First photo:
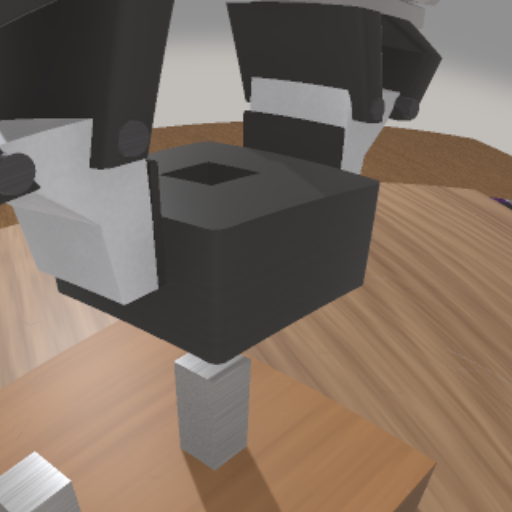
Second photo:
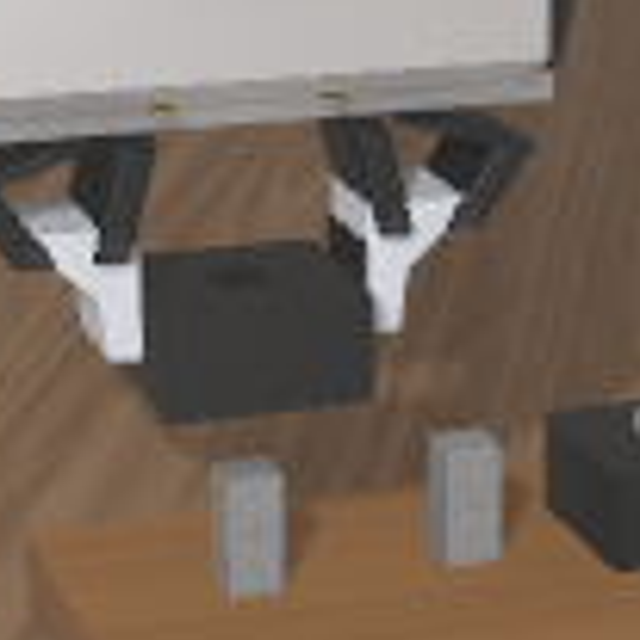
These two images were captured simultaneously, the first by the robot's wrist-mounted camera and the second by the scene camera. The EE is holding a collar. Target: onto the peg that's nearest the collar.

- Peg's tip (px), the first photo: (212, 360)
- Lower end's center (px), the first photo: (211, 279)
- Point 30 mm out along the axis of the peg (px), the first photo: (210, 229)
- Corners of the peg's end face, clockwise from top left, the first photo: (173, 361), (211, 339), (251, 359), (213, 382)
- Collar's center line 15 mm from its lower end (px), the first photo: (210, 207)
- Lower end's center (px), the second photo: (243, 379)
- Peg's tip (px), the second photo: (245, 468)
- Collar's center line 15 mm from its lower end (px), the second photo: (241, 308)
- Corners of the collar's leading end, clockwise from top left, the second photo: (111, 358), (312, 336), (379, 401), (167, 427)
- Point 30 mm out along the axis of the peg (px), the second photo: (242, 329)
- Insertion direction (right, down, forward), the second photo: [-0.03, 0.93, 0.36]
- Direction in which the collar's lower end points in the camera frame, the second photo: [-0.03, 0.93, 0.36]
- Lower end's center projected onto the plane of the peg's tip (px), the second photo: (245, 468)
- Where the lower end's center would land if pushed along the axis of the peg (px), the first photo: (212, 360)
